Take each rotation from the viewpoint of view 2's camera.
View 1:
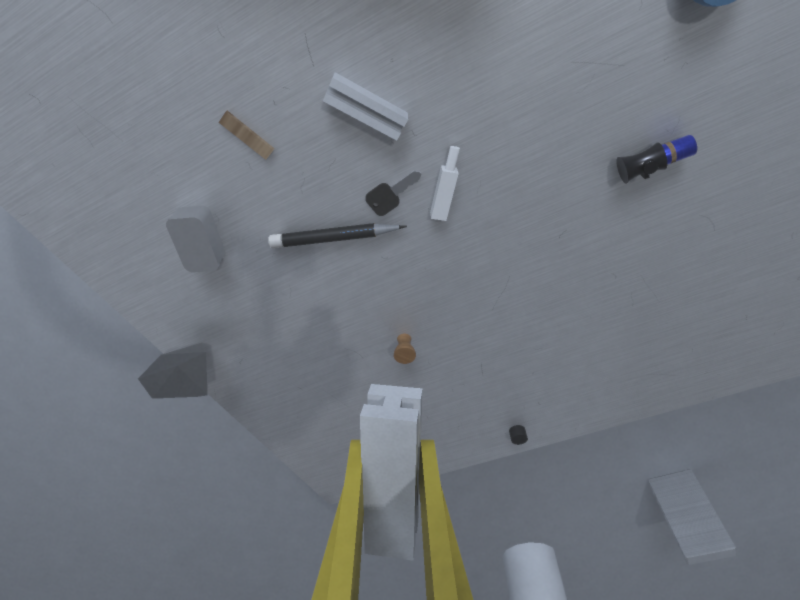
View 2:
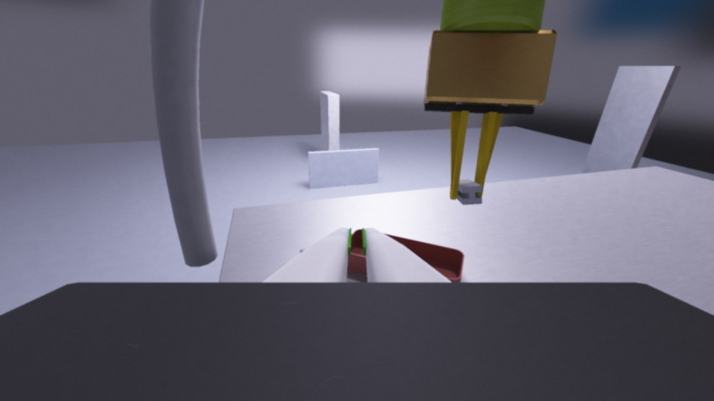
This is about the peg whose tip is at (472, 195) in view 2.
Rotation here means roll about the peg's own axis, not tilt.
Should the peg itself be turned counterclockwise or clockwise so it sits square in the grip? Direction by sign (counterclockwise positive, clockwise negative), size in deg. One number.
-9

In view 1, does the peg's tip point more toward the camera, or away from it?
Away
